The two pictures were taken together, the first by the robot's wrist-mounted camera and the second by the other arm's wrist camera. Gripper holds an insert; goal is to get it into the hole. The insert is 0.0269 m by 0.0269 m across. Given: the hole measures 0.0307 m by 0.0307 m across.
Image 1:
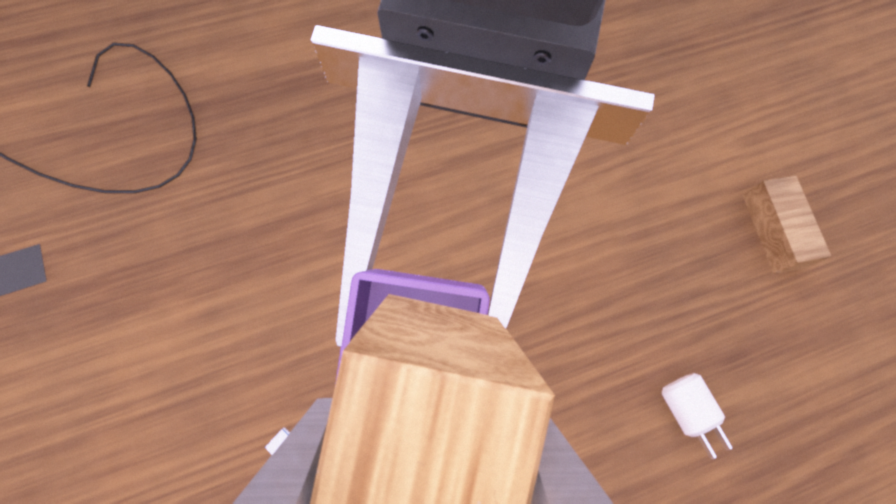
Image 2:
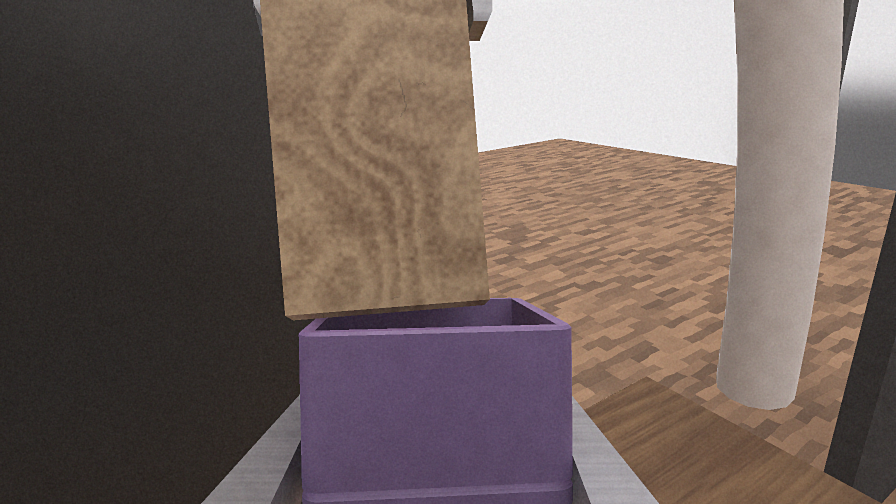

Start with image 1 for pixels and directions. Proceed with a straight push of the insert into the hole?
No. Tilt the insert's rear end 3.3° to the left, pivoting on its tip. Twist it 3.7° anticlockwise, as seen from its rear end. Move the insert 5.2 mm to the left and 1.9 mm toward the top of the picture. Then guide it straight in.

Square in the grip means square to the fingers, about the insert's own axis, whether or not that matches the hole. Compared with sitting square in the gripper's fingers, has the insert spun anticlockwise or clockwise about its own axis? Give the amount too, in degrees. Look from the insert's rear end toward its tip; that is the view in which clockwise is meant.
clockwise, 12.4°
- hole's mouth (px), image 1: [410, 350]
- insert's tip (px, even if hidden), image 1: [431, 358]
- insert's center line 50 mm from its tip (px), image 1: [428, 433]
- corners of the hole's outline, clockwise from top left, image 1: [359, 279], [481, 298], [463, 421], [340, 401]
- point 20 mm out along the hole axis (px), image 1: [400, 366]
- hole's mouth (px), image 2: [432, 311]
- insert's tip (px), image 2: [397, 303]
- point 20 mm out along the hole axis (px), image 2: [430, 181]
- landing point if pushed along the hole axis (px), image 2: [397, 311]
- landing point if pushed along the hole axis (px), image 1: [431, 357]
